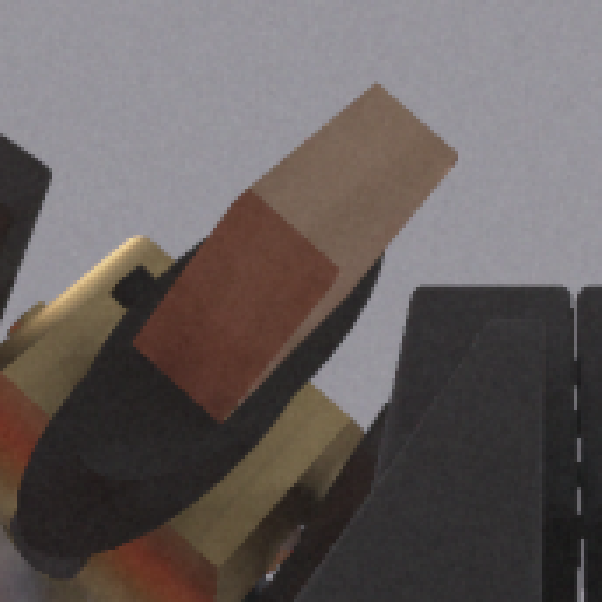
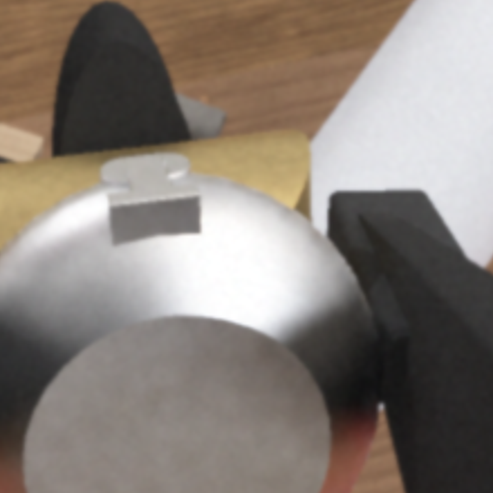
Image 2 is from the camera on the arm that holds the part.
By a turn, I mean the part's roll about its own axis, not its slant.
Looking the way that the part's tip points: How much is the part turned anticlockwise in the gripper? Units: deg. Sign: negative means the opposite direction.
4.3
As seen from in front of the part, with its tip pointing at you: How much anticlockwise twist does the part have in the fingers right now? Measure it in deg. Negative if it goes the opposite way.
-4.3
